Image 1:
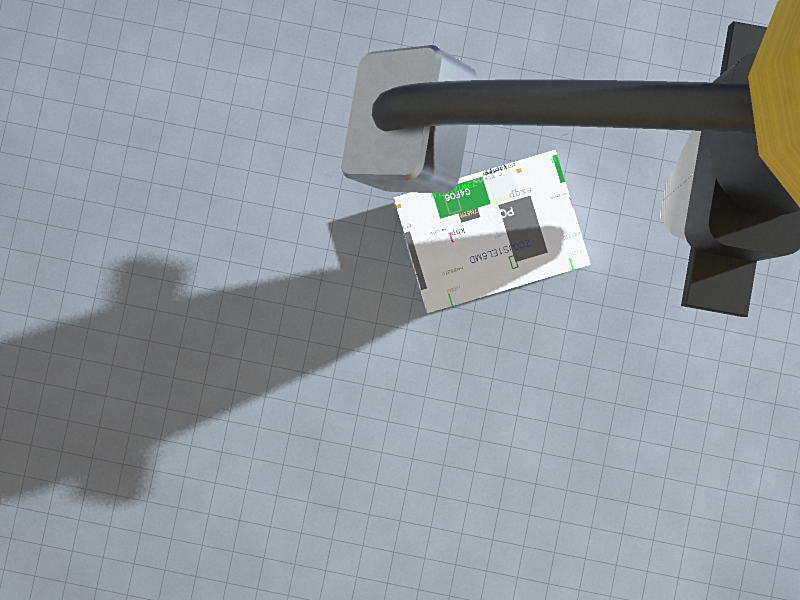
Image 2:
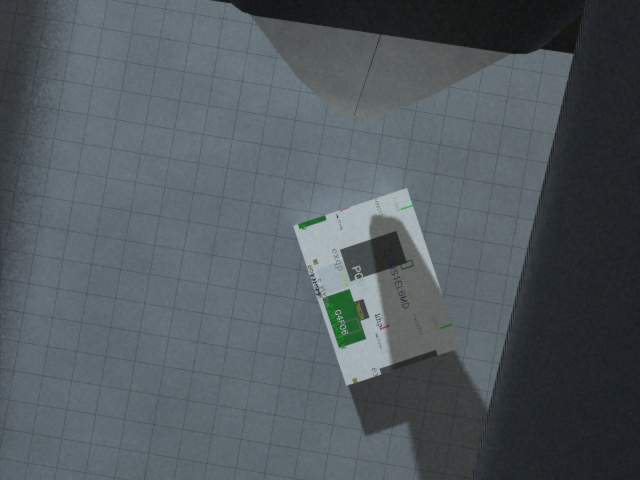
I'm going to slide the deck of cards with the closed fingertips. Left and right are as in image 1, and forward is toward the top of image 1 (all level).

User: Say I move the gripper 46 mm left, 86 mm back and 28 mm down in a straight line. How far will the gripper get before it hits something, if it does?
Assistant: All the way
